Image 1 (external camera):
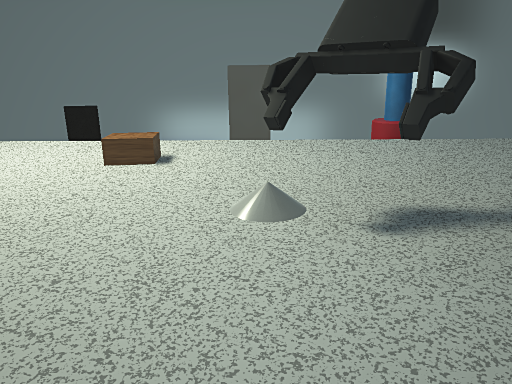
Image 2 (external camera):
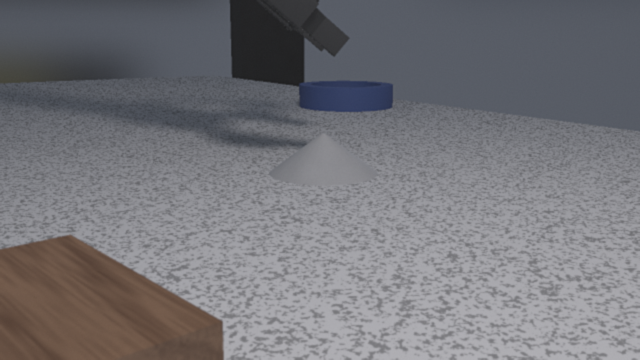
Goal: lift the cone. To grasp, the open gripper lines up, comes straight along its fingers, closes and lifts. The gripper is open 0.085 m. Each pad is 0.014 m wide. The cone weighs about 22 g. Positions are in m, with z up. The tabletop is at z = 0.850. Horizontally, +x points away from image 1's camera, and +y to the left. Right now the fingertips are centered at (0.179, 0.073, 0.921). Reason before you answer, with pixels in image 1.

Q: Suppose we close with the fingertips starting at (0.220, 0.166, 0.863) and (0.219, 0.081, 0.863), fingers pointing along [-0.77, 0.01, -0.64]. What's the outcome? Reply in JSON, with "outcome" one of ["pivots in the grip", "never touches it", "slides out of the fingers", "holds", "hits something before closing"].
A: Open fingertips: (208, 195) and (313, 194)
Their height above the table: 0.013 m
Way in: clear.
The fingers overlap it by 0.012 m from their tips.
They meet a corner or a slope.
That's too steep for friction to hold.
Answer: {"outcome": "slides out of the fingers"}
